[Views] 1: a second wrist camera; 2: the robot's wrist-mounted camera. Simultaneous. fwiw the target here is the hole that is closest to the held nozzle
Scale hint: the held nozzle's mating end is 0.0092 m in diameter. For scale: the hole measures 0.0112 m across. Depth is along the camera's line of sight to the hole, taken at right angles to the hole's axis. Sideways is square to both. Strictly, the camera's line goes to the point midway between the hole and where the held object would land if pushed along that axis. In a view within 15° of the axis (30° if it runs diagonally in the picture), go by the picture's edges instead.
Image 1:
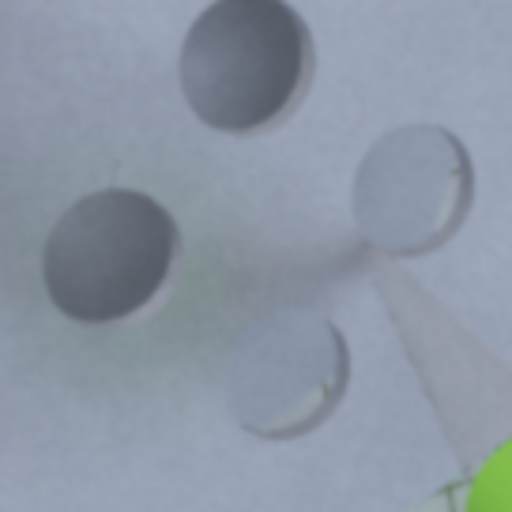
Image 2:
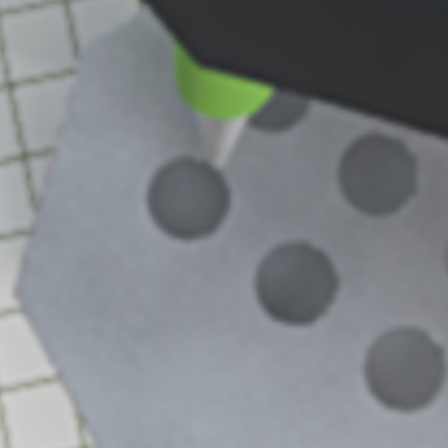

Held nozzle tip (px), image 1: (373,254)
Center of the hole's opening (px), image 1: (414,191)
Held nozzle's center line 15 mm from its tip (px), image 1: (453,365)
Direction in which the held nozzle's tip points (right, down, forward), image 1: [-0.44, -0.61, 0.66]
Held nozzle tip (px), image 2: (217,162)
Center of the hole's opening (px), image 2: (188,198)
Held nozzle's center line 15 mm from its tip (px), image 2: (220,118)
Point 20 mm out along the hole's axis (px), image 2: (193,199)
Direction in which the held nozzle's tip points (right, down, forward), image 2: [-0.01, 0.46, 0.89]
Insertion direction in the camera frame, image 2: [-0.02, 0.13, 0.99]
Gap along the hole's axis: 0.5 mm
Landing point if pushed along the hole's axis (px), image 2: (217,162)
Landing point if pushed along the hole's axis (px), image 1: (371,253)

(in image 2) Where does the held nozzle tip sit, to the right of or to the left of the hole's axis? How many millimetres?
3.8 mm right

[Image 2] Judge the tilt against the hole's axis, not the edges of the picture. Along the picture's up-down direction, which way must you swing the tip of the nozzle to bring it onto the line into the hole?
Upward

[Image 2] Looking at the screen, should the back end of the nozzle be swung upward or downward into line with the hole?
downward

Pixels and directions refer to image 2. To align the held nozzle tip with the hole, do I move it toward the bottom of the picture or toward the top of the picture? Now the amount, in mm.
4.8 mm down

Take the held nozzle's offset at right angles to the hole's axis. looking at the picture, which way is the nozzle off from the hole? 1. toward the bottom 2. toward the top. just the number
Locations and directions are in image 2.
2
